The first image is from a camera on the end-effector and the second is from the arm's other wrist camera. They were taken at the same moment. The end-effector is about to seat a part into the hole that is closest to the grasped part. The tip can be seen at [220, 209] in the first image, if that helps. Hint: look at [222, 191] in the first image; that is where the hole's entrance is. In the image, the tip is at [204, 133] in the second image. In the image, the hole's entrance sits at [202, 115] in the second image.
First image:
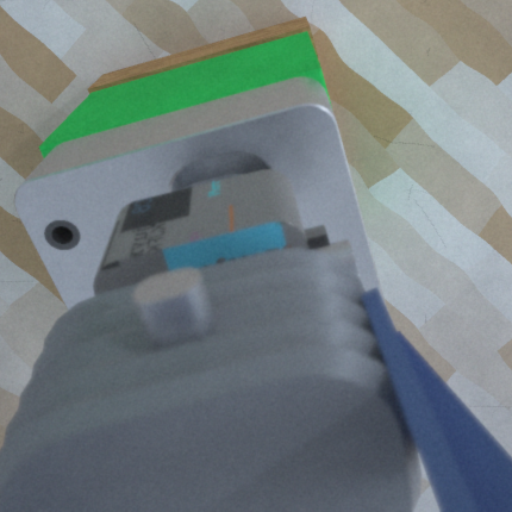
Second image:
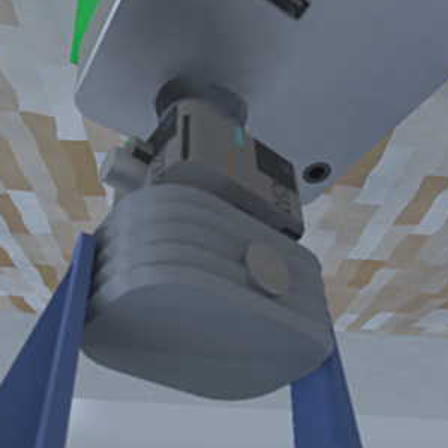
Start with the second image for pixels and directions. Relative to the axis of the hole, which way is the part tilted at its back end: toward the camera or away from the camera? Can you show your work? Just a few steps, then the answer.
Tip at [204, 133]
50 mm back along its center line: [204, 259]
If it were straight, that would be at [218, 264]
The difference has a component of 5.5 px toward the camera
At about 2.41 px/mm, that's 5.5 / 2.41 = 2.3 mm
Its back end leans asin(2.3 / 50) = 3° that way, so its tip points away from the camera
Answer: toward
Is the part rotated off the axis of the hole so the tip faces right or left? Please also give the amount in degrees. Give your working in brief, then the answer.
Tip at [204, 133]
50 mm back along its center line: [204, 259]
If it were straight, that would be at [218, 264]
The difference has a component of 12.9 px left
At about 4.0 px/mm, that's 12.9 / 4.0 = 3.2 mm
Its back end leans asin(3.2 / 50) = 4° that way, so its tip points right
Answer: right, 4°
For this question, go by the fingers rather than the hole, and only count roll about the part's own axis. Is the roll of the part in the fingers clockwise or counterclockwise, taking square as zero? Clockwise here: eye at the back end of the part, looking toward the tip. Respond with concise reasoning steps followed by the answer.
Across its tip, its midline runs from [166, 109] to [238, 155]
Square in the fingers, that would run from [162, 116] to [243, 149]
So it's rolled about 11° clockwise
Answer: clockwise
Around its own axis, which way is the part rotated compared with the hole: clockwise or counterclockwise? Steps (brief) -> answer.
Across its tip, its midline runs from [166, 109] to [238, 155]
Matched to the hole, that would run from [165, 112] to [240, 153]
So it's rolled about 4° clockwise
Answer: clockwise
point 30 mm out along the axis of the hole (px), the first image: [213, 257]
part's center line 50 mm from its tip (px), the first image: [219, 354]
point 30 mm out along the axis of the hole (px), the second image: [209, 183]
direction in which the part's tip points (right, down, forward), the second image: [0.00, -0.83, 0.56]
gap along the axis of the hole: 8.9 mm
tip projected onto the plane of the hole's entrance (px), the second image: [202, 114]
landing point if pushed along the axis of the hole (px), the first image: [223, 192]
